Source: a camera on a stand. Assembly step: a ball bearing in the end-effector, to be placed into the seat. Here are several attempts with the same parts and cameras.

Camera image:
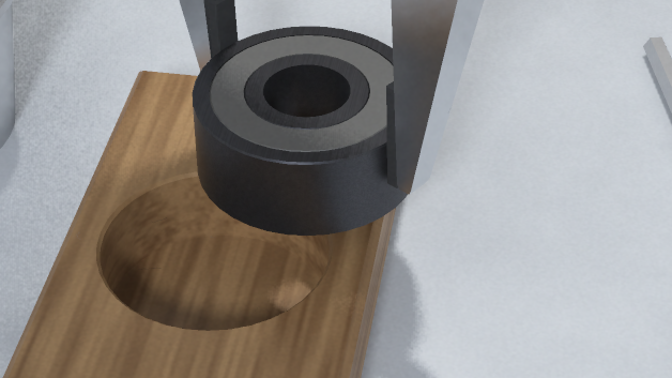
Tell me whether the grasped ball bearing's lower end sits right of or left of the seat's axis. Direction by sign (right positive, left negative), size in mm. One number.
+17.1
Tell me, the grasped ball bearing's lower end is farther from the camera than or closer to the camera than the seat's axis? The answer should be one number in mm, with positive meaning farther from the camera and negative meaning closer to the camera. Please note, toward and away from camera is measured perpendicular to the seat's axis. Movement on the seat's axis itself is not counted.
+14.8
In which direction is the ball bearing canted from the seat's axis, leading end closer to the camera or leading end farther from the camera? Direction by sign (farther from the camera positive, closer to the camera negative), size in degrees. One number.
0
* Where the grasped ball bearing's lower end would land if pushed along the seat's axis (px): (307, 188)

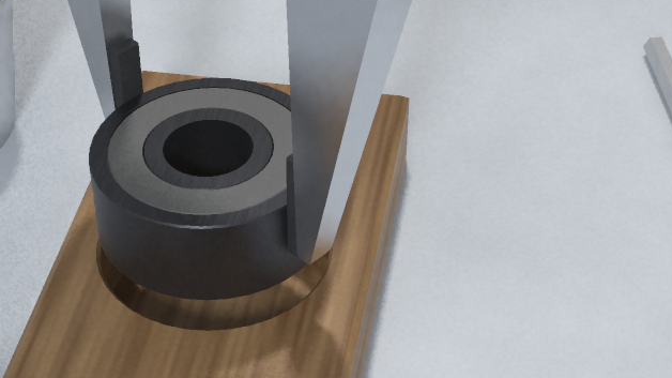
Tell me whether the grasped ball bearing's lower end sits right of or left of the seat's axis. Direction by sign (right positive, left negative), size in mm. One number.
0.0
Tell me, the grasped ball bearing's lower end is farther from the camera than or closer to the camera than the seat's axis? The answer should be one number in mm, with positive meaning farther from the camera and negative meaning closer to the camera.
0.0
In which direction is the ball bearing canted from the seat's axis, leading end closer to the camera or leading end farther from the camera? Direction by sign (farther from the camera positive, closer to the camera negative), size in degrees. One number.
0
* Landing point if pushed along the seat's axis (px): (214, 245)

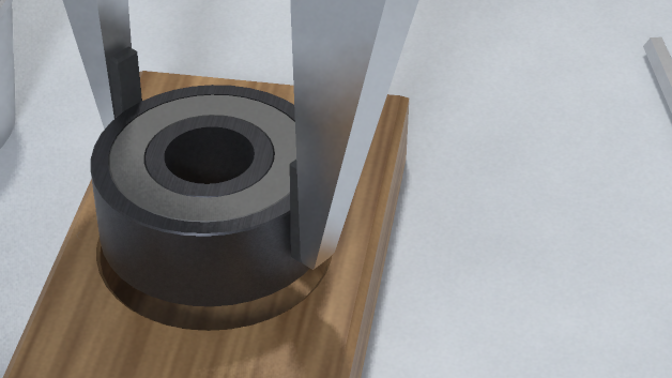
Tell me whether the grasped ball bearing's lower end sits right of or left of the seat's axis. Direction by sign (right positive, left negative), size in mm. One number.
+0.1
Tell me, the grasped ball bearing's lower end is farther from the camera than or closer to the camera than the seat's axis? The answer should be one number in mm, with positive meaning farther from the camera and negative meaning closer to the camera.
+0.1
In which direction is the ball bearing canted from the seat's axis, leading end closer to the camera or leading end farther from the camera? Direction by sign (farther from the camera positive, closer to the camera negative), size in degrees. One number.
0
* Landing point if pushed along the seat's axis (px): (214, 245)

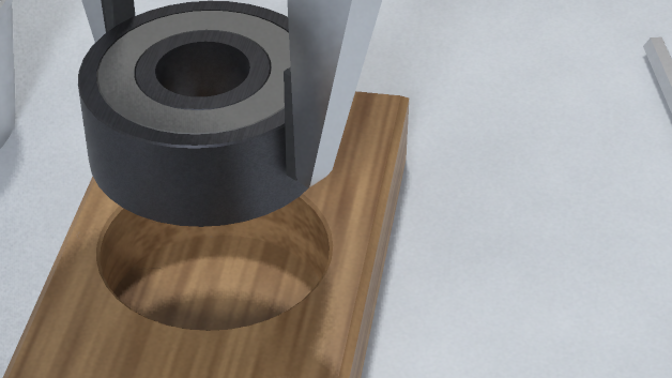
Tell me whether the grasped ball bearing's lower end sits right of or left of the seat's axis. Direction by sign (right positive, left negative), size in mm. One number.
0.0
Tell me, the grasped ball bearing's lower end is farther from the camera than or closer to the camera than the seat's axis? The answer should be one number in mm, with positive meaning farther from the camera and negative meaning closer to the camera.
+0.1
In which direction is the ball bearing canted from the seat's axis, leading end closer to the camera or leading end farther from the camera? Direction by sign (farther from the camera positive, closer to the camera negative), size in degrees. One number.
0
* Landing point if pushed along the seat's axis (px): (214, 245)

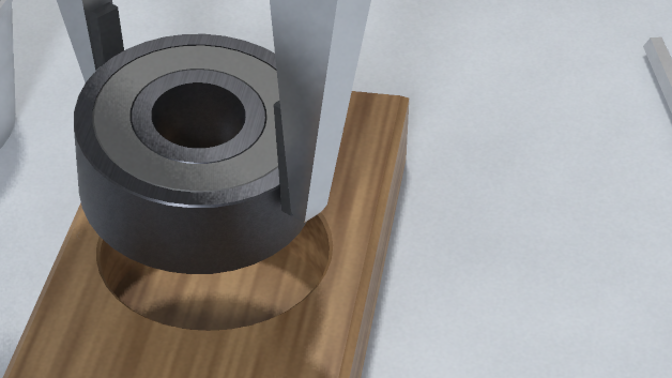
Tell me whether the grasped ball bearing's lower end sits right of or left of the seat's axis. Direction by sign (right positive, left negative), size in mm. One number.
-2.1
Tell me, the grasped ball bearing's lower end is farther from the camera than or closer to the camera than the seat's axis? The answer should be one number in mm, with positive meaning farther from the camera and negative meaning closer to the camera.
-1.9
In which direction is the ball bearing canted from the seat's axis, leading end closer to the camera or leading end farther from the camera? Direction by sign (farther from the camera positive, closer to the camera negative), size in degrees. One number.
+7
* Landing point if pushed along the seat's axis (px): (202, 253)

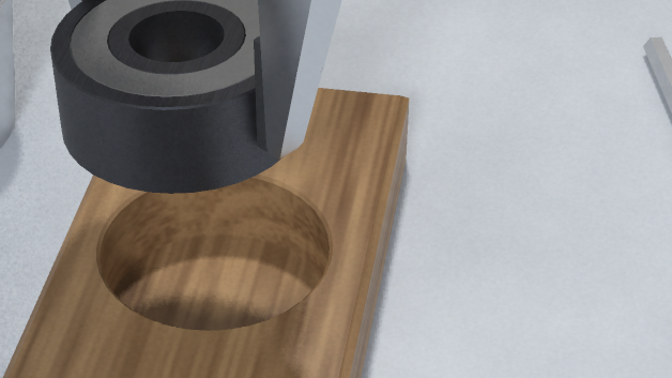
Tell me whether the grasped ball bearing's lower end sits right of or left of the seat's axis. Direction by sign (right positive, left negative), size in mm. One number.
-3.9
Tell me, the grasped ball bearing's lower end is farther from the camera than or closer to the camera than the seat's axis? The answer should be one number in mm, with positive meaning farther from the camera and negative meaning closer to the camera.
+1.5
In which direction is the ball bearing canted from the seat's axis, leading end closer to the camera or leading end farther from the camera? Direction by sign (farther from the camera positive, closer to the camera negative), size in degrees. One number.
-2
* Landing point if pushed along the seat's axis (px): (192, 241)

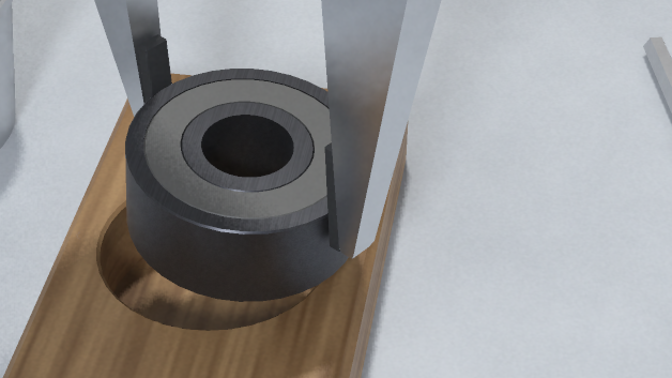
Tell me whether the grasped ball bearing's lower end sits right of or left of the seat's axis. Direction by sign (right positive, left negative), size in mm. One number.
+5.4
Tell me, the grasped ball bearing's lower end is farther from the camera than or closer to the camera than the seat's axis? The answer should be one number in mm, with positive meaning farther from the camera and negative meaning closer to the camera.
-2.7
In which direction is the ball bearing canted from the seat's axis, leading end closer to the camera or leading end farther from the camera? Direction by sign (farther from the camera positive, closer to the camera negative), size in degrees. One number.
+4
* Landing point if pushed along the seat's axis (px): (245, 254)

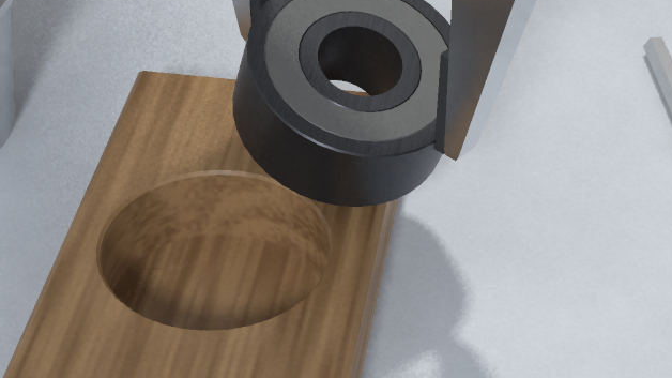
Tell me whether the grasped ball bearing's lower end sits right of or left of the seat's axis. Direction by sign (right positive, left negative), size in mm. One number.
+23.2
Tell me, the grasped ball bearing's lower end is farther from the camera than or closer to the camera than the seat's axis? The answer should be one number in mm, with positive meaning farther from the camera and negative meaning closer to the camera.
+23.3
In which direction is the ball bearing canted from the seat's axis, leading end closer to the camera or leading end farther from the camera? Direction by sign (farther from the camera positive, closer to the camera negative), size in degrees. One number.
+17
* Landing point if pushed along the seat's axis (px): (339, 159)
